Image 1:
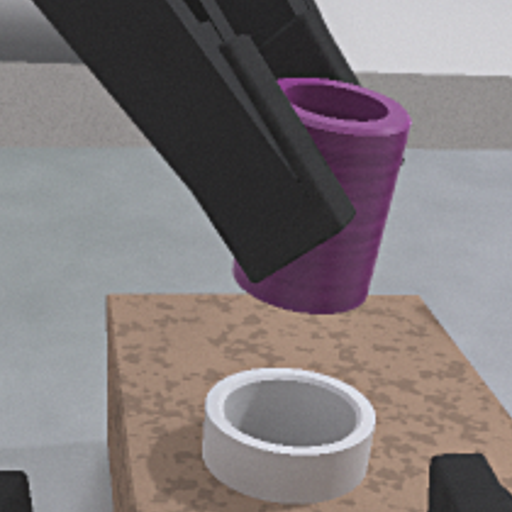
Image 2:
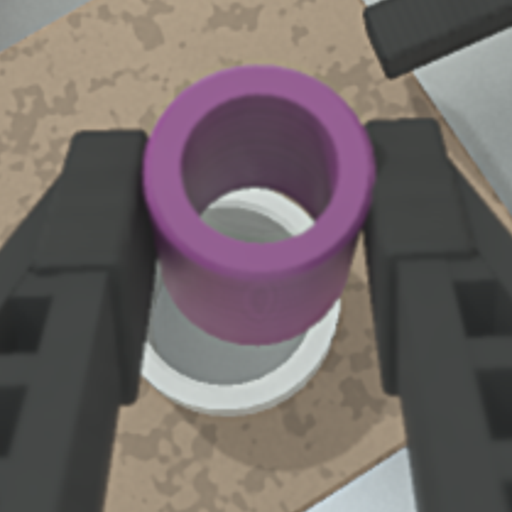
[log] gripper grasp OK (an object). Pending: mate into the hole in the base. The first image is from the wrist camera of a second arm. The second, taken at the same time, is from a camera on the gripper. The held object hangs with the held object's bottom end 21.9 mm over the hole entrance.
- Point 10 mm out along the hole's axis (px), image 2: (220, 277)
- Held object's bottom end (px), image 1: (300, 279)
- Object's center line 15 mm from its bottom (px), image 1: (322, 170)

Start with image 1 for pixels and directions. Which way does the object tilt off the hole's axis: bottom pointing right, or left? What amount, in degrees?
4 degrees left

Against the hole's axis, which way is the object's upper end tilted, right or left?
Right
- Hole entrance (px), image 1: (290, 408)

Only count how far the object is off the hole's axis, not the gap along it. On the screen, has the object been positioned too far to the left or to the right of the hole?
It has been positioned too far to the left.

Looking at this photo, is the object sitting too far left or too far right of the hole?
It's sitting too far left.

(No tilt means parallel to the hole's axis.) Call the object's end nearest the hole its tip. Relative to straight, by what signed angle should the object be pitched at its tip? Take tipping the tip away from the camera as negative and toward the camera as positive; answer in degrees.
+4°

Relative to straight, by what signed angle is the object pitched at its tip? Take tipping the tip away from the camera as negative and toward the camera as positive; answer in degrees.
-4°
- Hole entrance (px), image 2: (225, 293)

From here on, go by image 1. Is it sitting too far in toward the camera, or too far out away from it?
Too far in toward the camera
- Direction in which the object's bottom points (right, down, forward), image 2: [-0.03, 0.35, 0.93]
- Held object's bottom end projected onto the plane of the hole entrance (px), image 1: (283, 420)
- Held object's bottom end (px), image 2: (255, 251)
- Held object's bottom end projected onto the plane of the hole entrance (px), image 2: (260, 290)
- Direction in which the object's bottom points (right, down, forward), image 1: [-0.15, 0.77, 0.62]
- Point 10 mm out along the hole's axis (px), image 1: (298, 348)

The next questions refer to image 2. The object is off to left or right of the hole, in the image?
Right

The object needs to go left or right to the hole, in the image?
Left
